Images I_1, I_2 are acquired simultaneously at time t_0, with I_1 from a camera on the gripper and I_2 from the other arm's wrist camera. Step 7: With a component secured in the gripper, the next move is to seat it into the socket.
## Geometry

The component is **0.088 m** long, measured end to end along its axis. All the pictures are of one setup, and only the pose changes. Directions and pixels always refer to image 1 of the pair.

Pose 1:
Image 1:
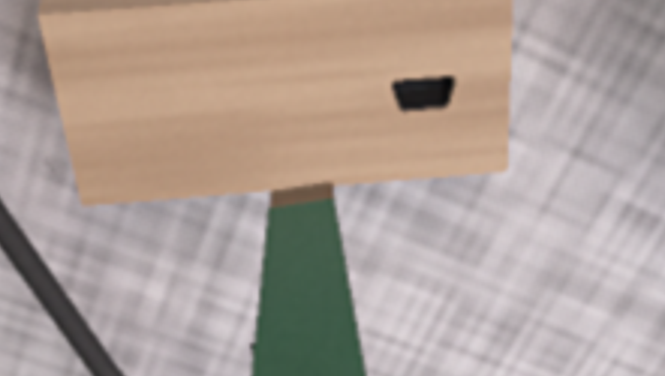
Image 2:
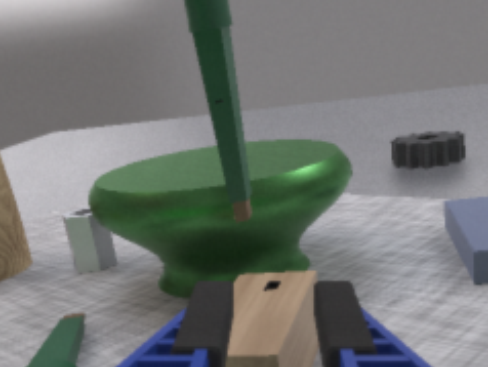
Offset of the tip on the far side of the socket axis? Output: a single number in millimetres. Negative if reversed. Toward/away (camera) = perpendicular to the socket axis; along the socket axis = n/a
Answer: -2.7

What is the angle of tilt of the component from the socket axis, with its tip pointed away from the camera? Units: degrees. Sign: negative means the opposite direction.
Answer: 1

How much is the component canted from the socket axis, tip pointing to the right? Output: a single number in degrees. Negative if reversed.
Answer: 1

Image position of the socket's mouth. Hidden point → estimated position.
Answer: (423, 94)

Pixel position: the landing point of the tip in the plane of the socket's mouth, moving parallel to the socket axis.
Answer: (292, 99)

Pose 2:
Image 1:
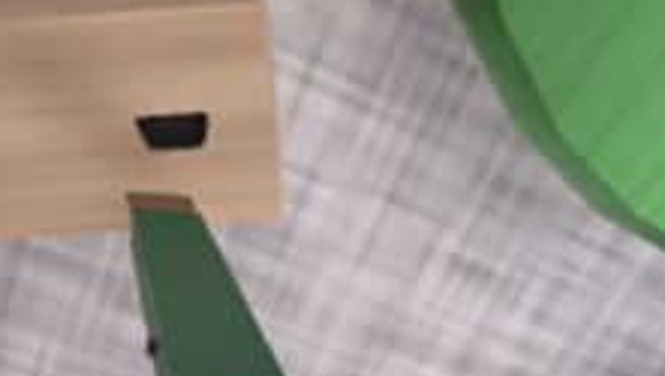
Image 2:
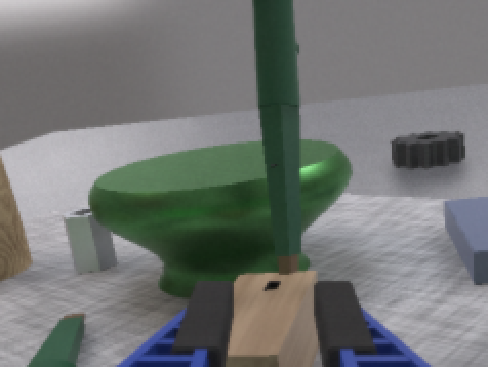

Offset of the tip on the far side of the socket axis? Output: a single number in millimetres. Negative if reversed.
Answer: 6.7

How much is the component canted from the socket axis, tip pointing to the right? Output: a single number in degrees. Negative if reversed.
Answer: -12

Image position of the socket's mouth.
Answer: (174, 132)

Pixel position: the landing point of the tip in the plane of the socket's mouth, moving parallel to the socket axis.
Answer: (159, 187)

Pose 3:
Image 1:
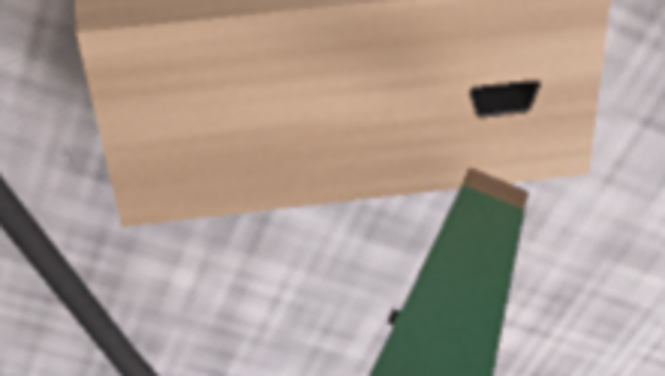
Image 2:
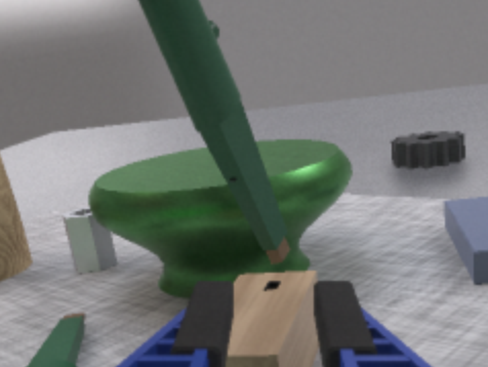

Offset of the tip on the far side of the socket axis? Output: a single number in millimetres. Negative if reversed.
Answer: 3.5

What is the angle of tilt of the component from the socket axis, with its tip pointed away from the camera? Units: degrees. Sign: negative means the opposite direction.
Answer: 16

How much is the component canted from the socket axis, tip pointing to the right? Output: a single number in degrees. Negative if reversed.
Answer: 17

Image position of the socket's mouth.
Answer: (504, 99)

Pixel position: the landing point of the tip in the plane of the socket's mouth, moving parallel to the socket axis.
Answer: (479, 137)

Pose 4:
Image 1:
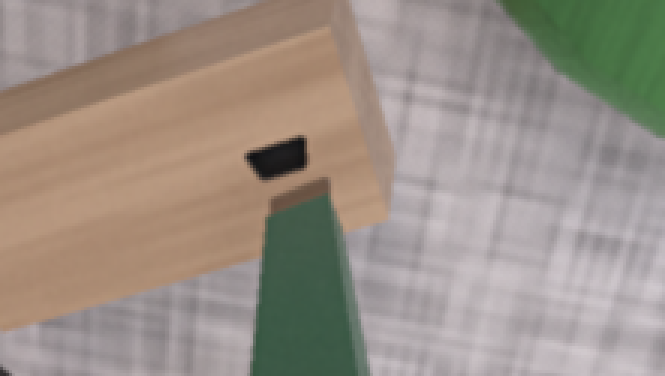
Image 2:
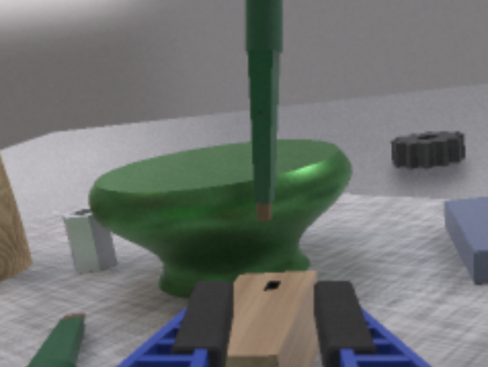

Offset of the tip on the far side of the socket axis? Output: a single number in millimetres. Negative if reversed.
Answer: -4.1

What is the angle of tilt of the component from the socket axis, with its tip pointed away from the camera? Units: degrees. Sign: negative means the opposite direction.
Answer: -3

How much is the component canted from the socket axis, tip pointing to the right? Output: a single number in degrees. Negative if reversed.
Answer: -7

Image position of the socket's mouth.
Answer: (279, 160)

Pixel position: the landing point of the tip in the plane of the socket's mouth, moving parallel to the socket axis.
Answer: (316, 139)

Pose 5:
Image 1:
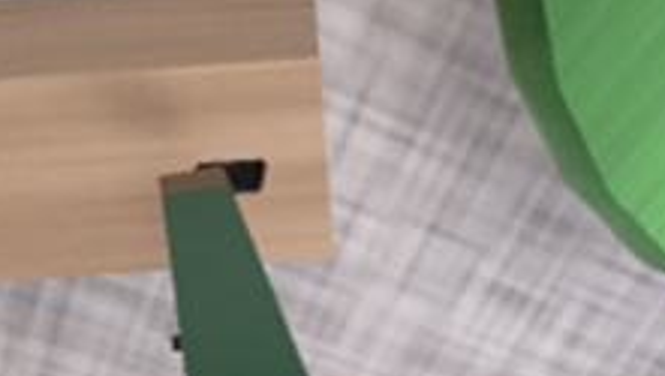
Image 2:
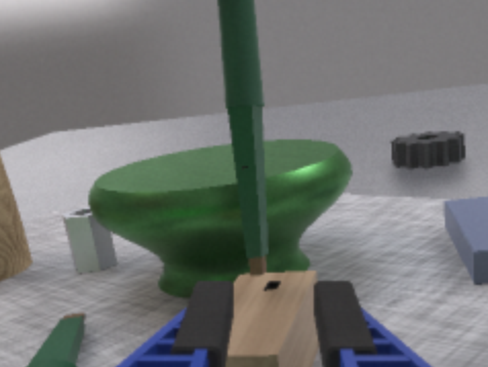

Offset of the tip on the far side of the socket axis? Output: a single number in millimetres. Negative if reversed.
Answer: -1.6

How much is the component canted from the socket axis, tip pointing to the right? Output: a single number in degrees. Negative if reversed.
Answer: -9

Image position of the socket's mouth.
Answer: (232, 177)

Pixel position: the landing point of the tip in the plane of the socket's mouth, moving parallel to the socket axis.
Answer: (193, 160)

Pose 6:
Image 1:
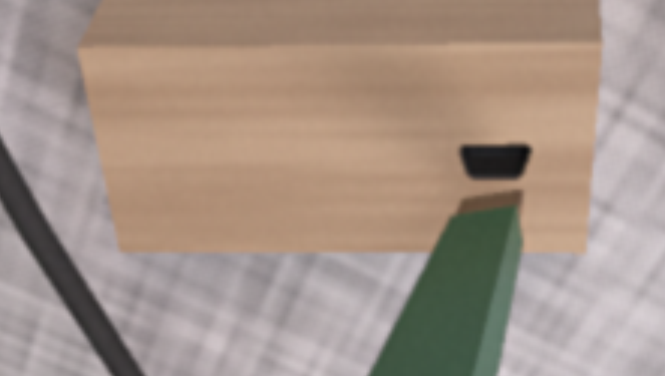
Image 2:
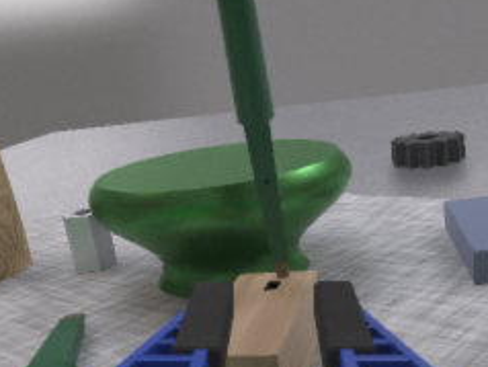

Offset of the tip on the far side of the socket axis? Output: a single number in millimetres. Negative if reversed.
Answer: 3.5

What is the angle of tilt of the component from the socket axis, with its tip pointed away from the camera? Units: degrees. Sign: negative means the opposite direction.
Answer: 0

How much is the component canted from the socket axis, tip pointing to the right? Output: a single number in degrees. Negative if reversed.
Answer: 8

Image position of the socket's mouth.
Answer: (495, 161)

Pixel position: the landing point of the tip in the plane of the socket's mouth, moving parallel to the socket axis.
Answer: (495, 191)
